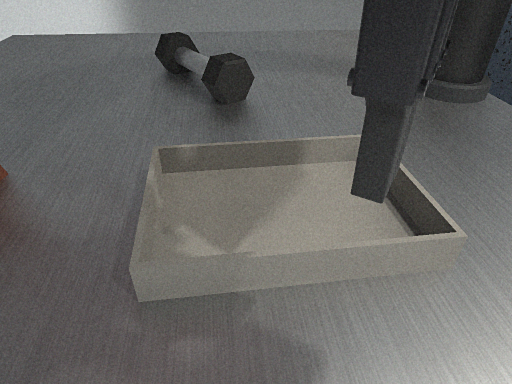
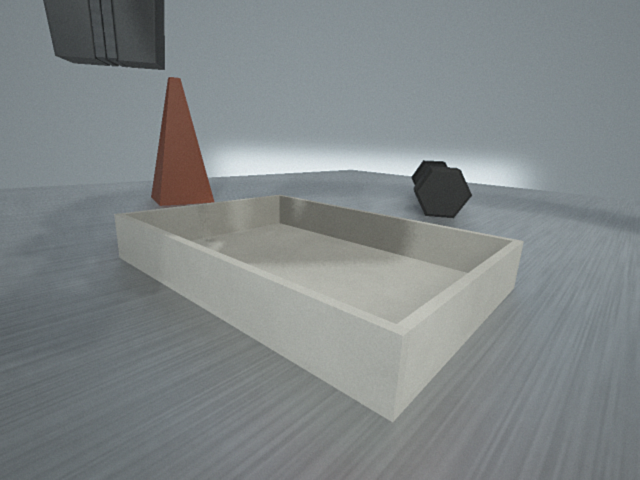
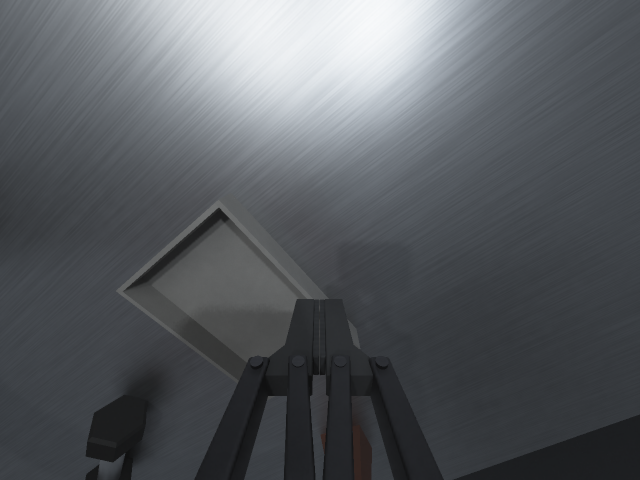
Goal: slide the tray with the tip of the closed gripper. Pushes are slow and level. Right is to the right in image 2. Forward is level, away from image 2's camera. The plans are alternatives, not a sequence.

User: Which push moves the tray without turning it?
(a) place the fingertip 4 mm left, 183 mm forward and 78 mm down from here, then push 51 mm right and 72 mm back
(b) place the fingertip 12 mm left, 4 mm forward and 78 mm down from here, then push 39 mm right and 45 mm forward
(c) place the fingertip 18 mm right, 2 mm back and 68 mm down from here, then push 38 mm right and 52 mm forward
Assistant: (b)

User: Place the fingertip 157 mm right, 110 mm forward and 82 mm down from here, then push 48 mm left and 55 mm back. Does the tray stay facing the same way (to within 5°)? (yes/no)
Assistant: no

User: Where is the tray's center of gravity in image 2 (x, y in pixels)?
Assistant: [307, 259]

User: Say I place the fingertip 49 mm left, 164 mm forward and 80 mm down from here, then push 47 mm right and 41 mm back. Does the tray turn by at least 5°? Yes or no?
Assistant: No

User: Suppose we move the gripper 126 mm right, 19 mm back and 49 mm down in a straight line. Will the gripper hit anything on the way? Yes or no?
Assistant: No

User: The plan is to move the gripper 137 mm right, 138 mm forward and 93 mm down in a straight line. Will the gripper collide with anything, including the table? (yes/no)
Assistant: yes

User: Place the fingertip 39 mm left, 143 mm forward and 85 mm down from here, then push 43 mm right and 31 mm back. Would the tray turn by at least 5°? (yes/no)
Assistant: no

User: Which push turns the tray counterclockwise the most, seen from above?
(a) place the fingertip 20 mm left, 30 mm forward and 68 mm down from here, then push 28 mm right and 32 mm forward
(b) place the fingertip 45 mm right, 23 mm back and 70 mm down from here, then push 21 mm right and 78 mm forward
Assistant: (b)
